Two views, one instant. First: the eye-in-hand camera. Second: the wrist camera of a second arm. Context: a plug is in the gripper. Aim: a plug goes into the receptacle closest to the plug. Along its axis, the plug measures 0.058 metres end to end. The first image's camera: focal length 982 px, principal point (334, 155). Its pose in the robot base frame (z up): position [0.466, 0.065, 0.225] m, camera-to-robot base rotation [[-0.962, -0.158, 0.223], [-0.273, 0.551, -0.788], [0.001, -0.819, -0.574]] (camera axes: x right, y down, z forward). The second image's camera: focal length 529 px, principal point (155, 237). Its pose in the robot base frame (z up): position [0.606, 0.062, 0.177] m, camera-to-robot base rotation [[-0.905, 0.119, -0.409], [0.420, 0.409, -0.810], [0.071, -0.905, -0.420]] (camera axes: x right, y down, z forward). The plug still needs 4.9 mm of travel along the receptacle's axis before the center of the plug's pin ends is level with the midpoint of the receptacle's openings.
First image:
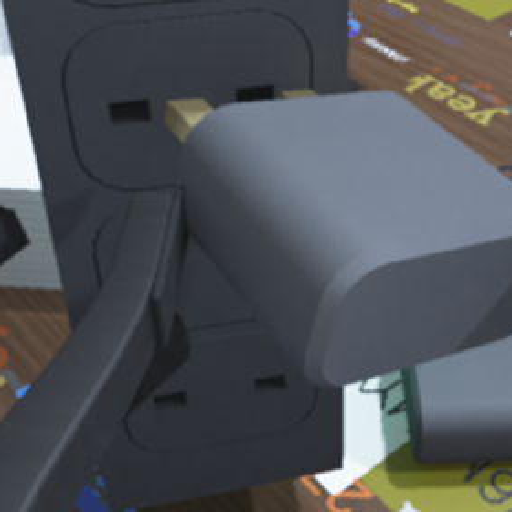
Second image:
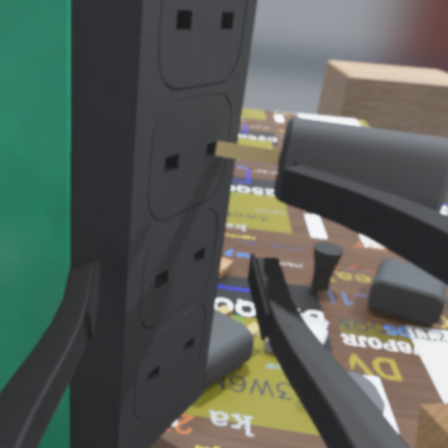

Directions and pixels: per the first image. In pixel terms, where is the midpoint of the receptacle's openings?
(193, 104)
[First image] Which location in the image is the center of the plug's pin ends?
(239, 103)
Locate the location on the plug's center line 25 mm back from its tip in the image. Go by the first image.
(317, 178)
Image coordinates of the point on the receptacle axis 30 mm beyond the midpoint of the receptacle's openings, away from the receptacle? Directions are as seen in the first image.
(214, 207)
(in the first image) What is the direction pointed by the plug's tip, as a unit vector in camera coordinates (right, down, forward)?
[-0.55, -0.49, 0.67]
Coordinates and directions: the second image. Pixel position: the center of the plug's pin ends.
(221, 148)
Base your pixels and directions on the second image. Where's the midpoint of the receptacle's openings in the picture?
(193, 156)
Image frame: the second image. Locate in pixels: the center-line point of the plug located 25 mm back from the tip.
(306, 161)
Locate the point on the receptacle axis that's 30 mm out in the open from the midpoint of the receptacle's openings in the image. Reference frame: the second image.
(287, 181)
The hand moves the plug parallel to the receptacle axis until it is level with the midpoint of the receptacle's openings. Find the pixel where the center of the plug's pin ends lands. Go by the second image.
(207, 144)
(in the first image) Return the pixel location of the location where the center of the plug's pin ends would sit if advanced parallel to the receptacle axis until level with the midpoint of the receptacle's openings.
(235, 89)
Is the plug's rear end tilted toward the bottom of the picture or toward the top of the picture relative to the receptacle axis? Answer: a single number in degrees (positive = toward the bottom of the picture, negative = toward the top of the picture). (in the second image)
-5
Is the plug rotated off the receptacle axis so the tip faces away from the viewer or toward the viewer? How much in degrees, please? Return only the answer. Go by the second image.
Toward, 20°
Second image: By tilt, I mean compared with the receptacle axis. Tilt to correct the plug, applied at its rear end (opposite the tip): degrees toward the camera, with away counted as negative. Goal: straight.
20°
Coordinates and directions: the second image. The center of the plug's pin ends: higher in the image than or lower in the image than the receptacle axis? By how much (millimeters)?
Higher, 4.3 mm
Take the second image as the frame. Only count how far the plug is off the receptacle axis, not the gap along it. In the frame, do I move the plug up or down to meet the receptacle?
down
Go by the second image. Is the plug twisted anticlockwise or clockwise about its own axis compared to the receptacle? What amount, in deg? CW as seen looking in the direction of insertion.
Clockwise, 14°
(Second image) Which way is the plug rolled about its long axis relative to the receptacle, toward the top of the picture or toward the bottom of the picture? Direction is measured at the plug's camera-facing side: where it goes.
Up
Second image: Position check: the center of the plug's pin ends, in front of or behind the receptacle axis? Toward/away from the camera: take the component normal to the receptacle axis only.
Behind
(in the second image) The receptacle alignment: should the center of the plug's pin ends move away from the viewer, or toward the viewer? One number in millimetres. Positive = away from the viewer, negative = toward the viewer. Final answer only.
-6.5
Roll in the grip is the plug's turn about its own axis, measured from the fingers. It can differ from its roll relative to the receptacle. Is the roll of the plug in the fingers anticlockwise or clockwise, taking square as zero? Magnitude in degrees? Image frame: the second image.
Clockwise, 15°
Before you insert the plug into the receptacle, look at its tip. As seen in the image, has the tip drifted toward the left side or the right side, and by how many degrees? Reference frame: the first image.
The left side, 20 degrees
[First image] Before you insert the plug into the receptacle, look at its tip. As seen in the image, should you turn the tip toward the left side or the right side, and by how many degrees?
The right side, 20 degrees
